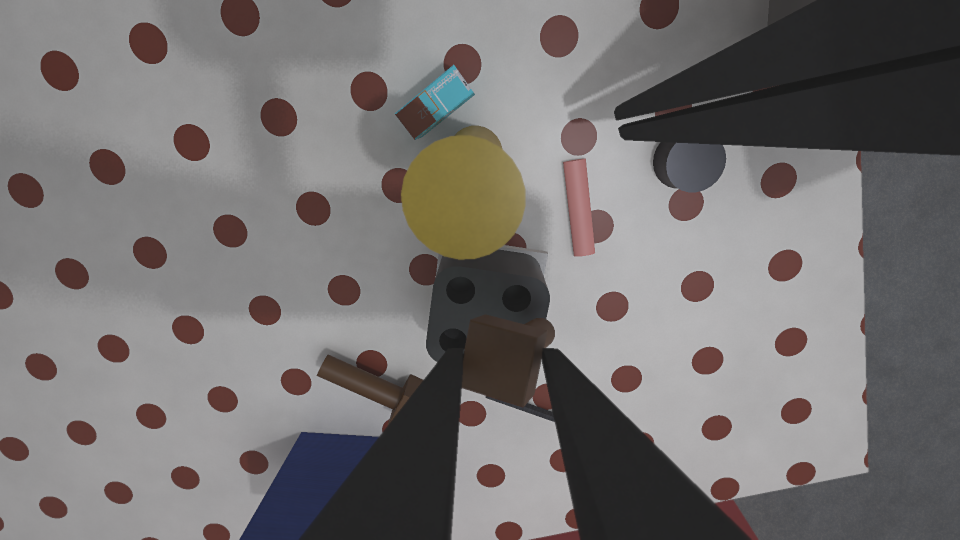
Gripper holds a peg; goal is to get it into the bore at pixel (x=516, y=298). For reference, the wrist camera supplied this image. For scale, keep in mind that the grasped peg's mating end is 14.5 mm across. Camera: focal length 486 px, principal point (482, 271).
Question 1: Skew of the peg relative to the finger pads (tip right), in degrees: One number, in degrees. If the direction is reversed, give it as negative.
20
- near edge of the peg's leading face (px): (538, 317)
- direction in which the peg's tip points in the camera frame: [0.33, -0.04, 0.94]
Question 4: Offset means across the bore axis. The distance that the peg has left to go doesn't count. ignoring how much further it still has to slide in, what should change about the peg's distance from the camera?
make it closer
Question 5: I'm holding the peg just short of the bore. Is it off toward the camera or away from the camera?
It's off away from the camera.
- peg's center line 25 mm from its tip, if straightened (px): (546, 357)
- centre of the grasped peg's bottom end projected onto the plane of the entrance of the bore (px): (536, 318)
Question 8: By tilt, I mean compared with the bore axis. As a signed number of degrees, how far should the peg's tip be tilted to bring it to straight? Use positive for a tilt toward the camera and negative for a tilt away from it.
+20°
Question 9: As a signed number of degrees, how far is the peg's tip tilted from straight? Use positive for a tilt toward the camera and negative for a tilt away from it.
-20°
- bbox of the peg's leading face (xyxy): [525, 317, 555, 347]
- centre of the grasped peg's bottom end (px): (540, 332)
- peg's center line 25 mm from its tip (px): (527, 341)
